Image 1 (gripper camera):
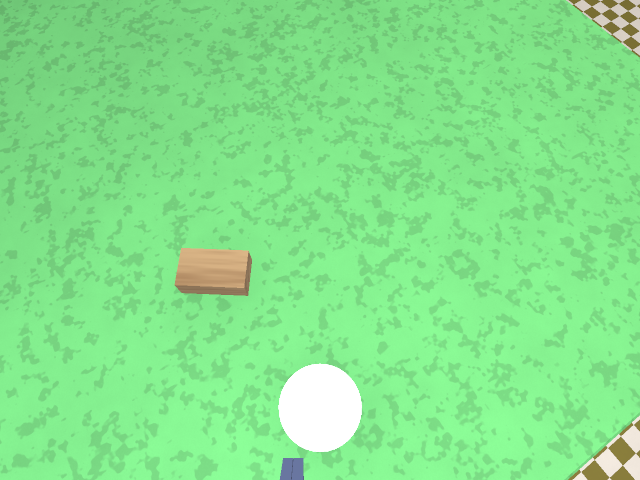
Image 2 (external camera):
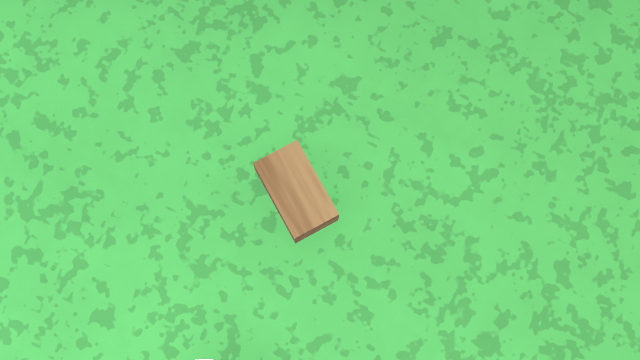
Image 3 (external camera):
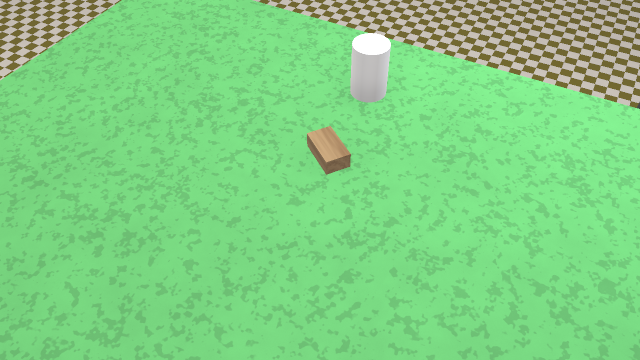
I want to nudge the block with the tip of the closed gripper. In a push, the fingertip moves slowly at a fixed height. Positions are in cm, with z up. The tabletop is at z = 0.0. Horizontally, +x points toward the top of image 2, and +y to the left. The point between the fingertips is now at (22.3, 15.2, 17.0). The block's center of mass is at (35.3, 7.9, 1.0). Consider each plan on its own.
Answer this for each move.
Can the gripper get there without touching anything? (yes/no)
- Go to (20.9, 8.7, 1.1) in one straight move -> no
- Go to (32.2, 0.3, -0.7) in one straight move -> no
